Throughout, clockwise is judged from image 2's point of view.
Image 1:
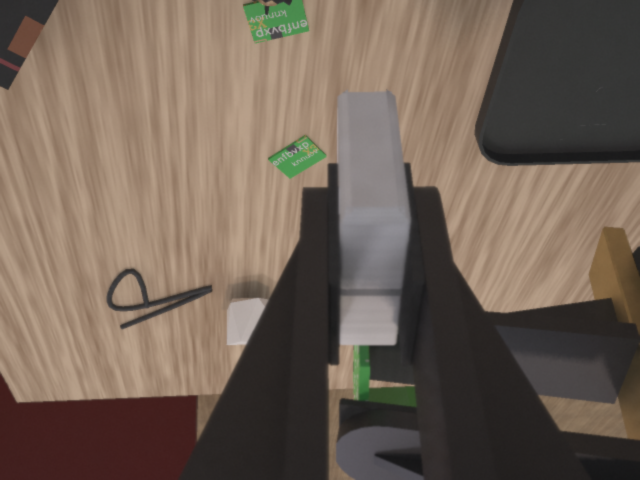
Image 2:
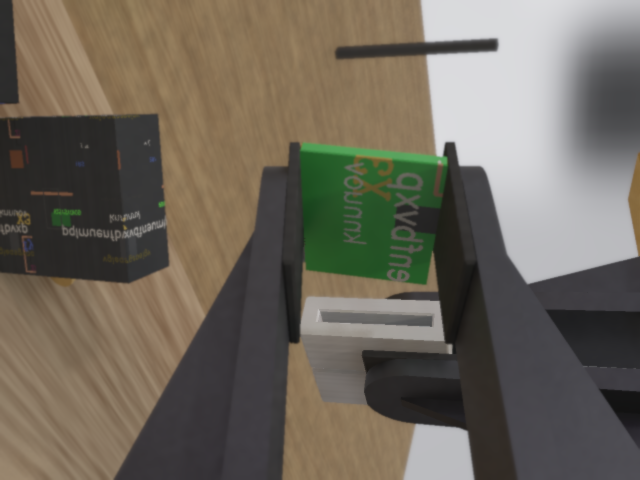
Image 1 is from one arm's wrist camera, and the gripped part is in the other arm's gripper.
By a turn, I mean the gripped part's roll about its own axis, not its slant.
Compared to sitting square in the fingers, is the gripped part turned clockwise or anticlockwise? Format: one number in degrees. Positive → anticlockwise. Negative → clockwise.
-9

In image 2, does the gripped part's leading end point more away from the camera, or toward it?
away

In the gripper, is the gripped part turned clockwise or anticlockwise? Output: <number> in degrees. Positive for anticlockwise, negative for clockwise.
-9
